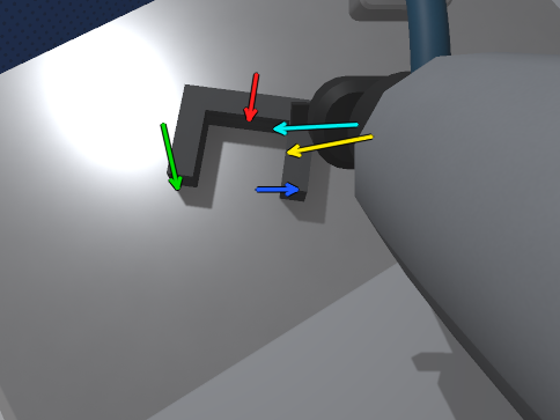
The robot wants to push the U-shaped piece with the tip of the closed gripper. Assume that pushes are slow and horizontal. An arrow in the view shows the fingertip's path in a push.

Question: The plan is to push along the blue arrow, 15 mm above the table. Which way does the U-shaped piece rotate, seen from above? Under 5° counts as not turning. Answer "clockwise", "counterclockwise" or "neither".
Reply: counterclockwise
